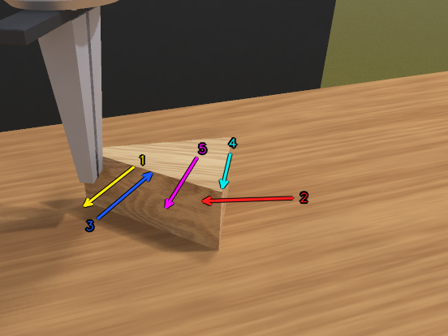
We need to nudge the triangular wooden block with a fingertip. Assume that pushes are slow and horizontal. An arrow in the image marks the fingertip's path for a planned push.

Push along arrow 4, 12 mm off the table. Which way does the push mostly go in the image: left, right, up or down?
down

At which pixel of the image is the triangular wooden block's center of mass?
(176, 185)

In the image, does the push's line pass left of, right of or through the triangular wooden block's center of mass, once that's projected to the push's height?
Right of it

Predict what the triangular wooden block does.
It slides, and turns clockwise by about 25° (seen from above).
